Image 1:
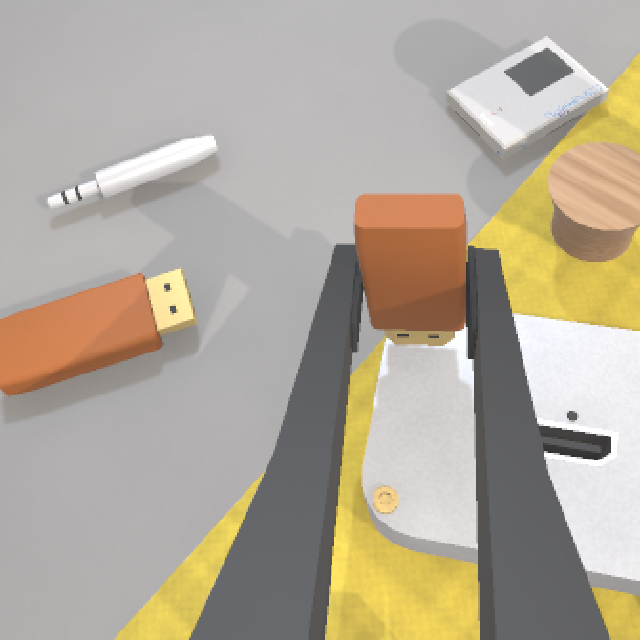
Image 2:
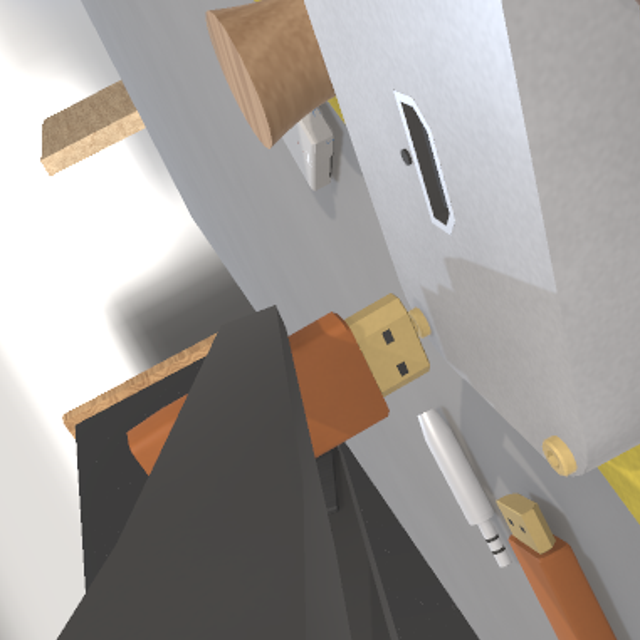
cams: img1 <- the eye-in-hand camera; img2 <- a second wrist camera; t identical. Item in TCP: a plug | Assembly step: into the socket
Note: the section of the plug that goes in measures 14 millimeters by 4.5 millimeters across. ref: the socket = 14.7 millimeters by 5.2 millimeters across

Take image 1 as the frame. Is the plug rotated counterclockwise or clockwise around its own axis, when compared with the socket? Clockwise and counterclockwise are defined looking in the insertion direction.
counterclockwise
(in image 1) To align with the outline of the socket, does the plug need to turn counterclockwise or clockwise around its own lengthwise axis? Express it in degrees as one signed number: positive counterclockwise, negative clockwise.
-7
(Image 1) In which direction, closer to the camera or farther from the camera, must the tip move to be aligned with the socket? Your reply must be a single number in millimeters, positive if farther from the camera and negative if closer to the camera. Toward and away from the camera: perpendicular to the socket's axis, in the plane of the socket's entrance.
-14.4
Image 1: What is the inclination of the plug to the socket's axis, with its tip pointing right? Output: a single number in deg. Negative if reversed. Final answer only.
2
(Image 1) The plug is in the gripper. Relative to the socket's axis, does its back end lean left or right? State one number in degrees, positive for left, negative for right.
2
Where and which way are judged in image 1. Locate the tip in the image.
(419, 335)
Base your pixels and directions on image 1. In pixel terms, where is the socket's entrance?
(570, 443)
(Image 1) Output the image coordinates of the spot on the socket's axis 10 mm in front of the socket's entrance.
(578, 424)
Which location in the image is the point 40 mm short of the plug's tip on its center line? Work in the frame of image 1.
(410, 228)
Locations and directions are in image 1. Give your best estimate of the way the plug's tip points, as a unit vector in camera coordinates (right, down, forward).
[0.15, 0.55, 0.82]
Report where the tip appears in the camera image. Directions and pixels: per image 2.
(414, 334)
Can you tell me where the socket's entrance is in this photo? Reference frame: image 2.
(428, 167)
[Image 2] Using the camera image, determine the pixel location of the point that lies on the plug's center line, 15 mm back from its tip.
(329, 382)
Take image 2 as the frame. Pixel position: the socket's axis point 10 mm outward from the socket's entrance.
(350, 209)
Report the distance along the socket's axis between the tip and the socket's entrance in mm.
3.2 mm
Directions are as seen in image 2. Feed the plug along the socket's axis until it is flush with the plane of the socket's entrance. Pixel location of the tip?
(432, 324)
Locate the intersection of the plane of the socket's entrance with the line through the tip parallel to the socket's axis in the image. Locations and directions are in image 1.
(419, 342)
